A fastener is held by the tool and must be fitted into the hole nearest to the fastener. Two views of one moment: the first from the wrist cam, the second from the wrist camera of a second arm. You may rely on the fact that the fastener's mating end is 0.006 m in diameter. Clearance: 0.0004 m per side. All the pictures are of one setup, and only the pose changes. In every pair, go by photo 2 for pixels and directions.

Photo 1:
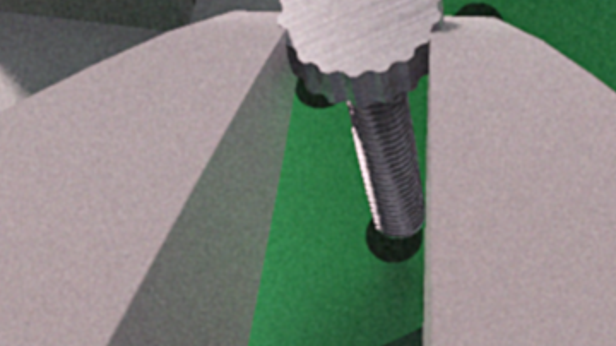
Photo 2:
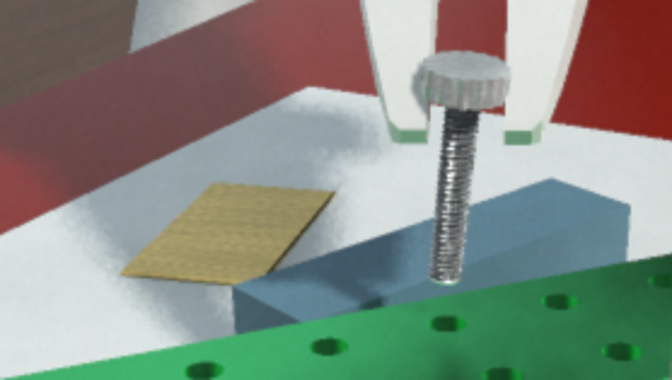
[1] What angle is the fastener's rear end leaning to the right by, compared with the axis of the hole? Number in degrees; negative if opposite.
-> 5.4
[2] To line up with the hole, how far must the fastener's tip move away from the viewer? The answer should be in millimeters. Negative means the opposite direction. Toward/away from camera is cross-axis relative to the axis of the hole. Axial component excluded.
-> -1.3
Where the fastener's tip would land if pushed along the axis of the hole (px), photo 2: [443, 320]

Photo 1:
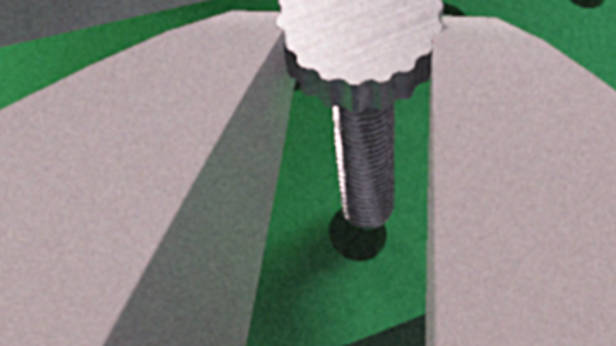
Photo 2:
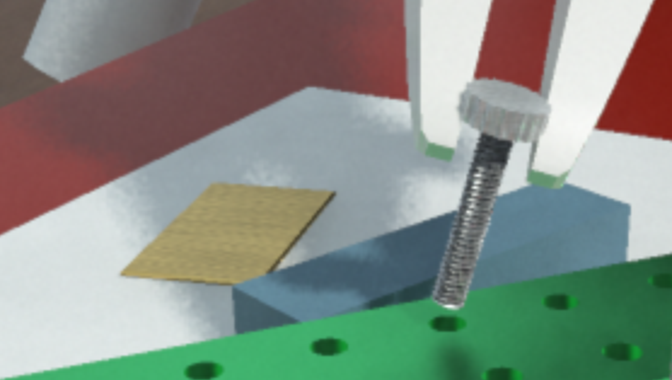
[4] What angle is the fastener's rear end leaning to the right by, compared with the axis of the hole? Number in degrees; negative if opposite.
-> 14.9
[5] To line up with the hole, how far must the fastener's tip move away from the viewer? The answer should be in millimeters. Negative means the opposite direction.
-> 1.3
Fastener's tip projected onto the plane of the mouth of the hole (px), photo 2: [447, 326]

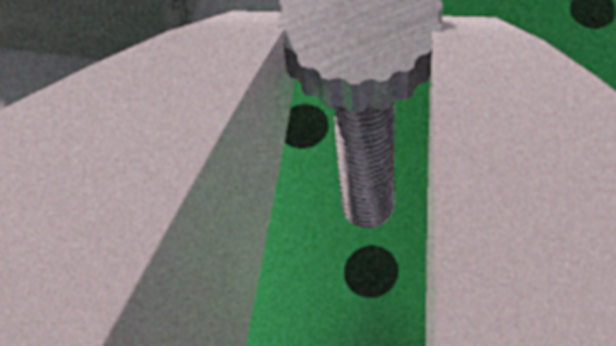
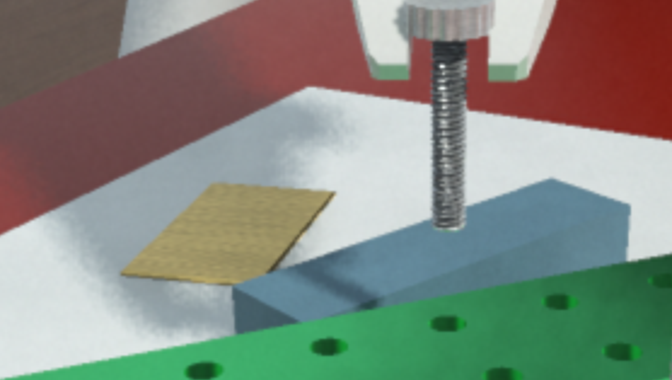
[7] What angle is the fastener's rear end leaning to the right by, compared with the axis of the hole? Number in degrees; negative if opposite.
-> 0.0
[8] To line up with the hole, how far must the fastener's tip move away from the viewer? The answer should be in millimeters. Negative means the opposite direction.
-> 0.0
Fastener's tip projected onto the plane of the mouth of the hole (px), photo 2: [447, 323]

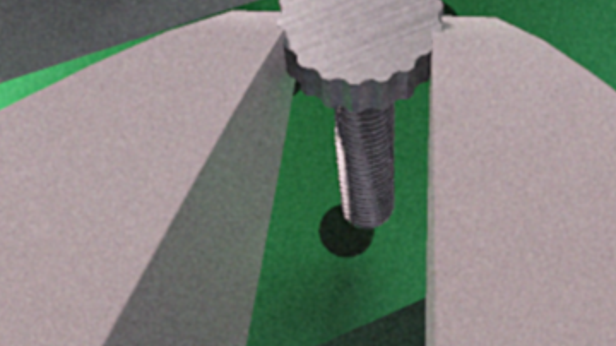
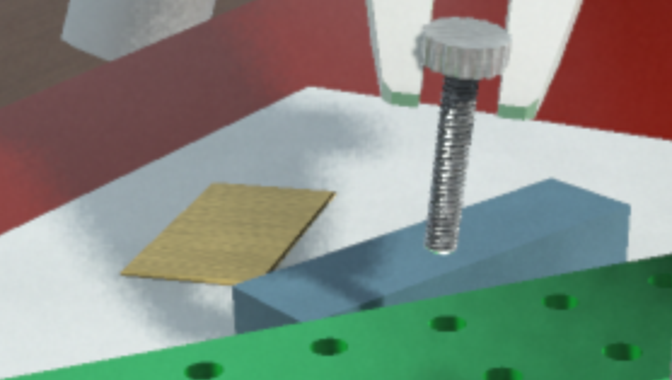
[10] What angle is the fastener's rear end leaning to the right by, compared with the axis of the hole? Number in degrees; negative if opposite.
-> 6.5
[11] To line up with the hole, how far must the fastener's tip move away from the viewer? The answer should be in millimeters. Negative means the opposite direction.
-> -1.9
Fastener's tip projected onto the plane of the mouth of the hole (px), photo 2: [439, 319]

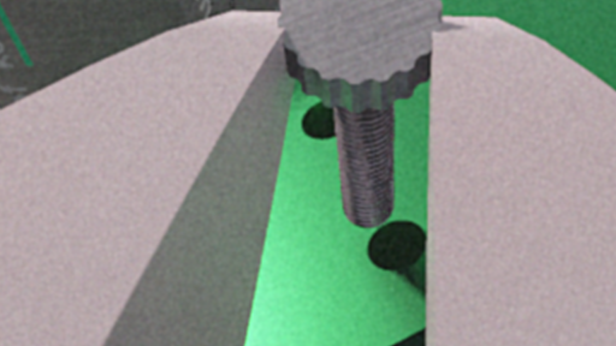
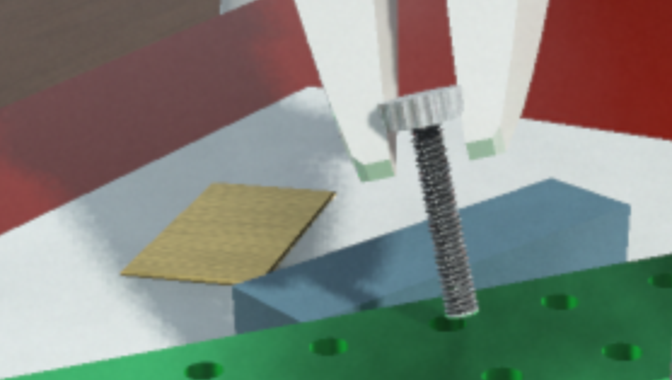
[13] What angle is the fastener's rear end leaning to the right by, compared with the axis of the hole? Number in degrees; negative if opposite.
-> -11.6
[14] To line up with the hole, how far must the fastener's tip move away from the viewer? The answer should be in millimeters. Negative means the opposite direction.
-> 3.2
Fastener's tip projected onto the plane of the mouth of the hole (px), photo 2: [462, 331]
